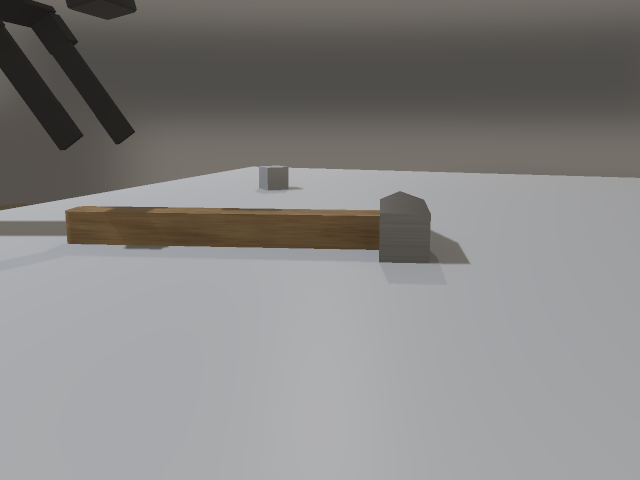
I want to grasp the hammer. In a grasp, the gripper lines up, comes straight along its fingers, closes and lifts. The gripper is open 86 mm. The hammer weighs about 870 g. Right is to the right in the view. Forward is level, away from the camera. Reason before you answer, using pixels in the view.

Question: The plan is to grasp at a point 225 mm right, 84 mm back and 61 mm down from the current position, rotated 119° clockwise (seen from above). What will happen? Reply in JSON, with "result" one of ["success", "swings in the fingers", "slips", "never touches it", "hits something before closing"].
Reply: Open fingertips: [350, 232] and [465, 246]
Their height above the table: 12 mm
Way in: a finger hits the hammer at [364, 213].
Answer: {"result": "hits something before closing"}
